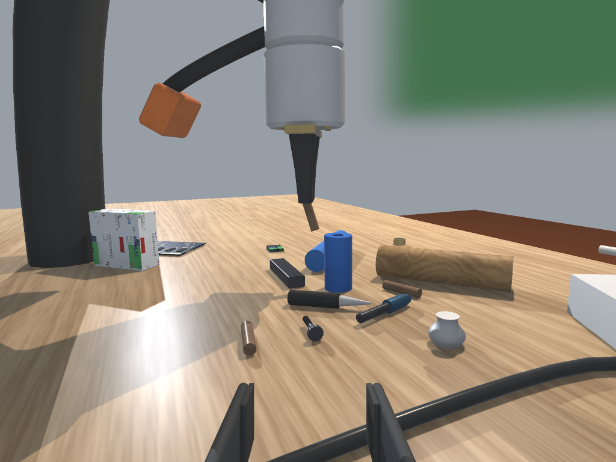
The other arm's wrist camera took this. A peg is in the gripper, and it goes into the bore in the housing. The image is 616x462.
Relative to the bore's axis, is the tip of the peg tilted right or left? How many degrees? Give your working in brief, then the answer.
Tip at (315, 230)
20 mm back along its center line: (308, 207)
If it were straight, that would be at (315, 206)
The difference has a component of 7.2 px left
At about 1.22 px/mm, that's 7.2 / 1.22 = 5.9 mm
Its rear end leans asin(5.9 / 20) = 17° that way, so its tip points right
Answer: Right, 17°
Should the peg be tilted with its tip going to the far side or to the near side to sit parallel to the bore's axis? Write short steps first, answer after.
If it were straight, the peg would be seen about 80° from end-on
It's seen about 93° from end-on
Its rear end leans 93 - 80 = 13° to the far side, so its tip points to the near side
Answer: Far side
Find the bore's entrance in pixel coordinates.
(338, 234)
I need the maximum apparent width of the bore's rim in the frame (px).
11 px
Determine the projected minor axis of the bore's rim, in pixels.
2 px
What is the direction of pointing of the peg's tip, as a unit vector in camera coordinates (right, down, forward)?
[0.30, 0.95, -0.06]
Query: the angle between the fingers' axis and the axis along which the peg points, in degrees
21°
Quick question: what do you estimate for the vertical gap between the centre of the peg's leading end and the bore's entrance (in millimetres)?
2.5 mm
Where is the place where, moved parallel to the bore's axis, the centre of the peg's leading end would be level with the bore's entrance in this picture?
(315, 233)
